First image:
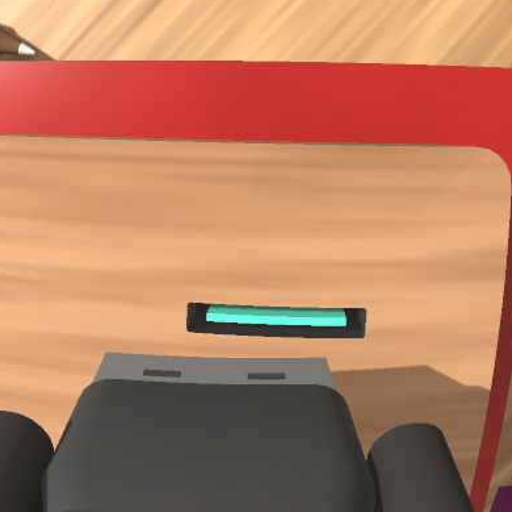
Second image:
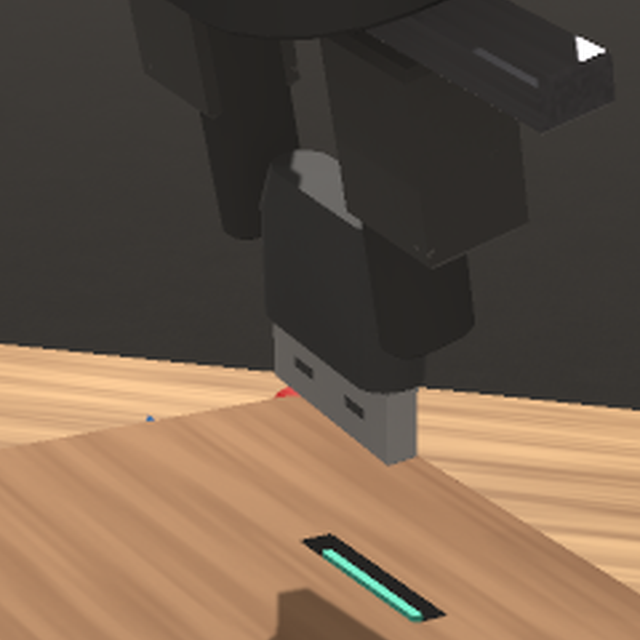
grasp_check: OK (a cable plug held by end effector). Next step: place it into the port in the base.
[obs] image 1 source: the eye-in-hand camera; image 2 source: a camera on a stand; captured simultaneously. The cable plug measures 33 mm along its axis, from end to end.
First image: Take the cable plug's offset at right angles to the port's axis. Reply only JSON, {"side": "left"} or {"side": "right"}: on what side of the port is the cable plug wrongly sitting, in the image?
{"side": "left"}
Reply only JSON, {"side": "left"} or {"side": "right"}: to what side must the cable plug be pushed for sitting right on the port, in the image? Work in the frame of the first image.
{"side": "right"}
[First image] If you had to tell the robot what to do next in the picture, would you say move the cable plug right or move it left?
I'd say move it right.
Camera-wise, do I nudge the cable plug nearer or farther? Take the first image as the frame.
nearer
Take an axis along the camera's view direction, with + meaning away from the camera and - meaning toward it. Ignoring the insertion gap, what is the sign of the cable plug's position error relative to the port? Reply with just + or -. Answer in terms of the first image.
+
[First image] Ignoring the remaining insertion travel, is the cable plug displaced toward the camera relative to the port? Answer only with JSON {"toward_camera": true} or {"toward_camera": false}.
{"toward_camera": false}
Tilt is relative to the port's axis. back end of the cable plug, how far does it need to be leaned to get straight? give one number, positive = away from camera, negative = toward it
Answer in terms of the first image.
-5.8°
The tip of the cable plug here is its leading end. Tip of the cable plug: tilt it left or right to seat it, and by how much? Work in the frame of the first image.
Right by 6.4°
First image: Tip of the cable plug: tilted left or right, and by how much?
Left by 6.4°
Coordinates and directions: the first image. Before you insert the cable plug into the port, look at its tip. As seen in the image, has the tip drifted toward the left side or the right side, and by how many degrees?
The left side, 6.4 degrees
